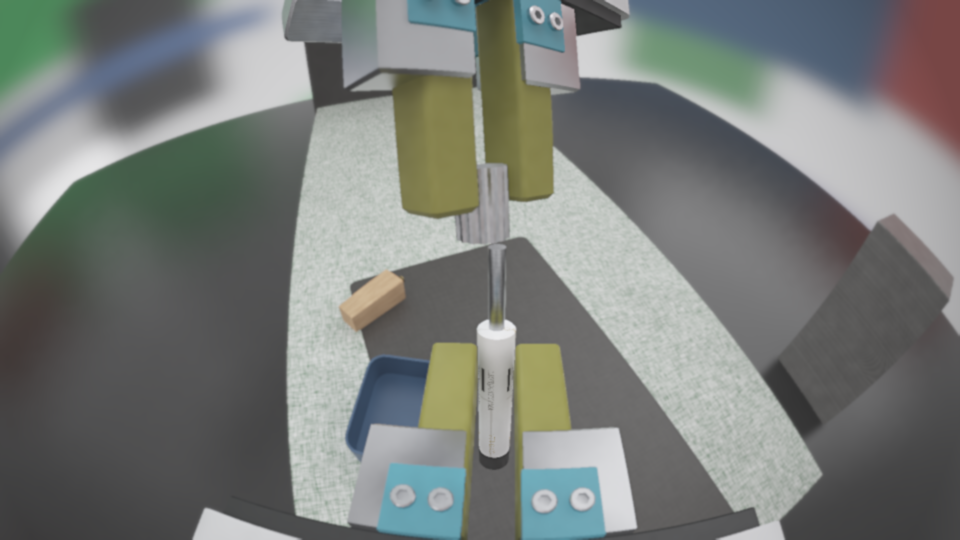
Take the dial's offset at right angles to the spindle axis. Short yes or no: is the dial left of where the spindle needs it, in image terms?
Yes
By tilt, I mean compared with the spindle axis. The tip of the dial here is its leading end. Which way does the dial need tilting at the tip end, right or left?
Left
